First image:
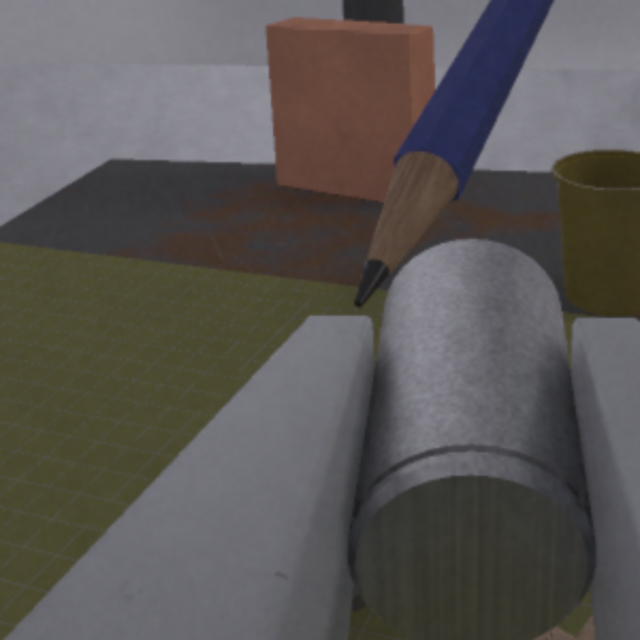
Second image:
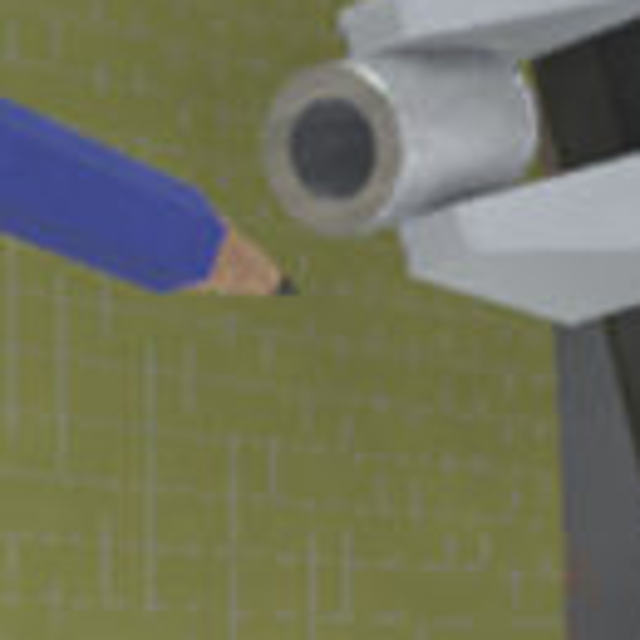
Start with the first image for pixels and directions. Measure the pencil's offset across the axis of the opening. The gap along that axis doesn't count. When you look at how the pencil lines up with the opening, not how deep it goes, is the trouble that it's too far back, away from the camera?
Yes
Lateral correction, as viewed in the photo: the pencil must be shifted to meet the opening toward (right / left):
Right
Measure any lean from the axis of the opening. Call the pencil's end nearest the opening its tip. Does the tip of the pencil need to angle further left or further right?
Further right
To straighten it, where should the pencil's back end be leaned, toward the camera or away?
It should be leaned away from the camera.
